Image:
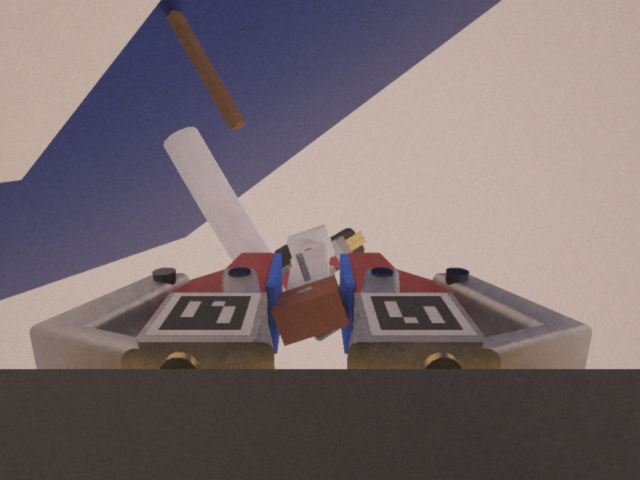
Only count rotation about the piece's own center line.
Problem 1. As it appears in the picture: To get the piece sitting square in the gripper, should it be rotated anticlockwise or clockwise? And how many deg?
Clockwise, 19°

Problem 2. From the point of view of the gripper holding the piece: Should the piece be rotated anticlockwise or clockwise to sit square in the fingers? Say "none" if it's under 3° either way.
Clockwise
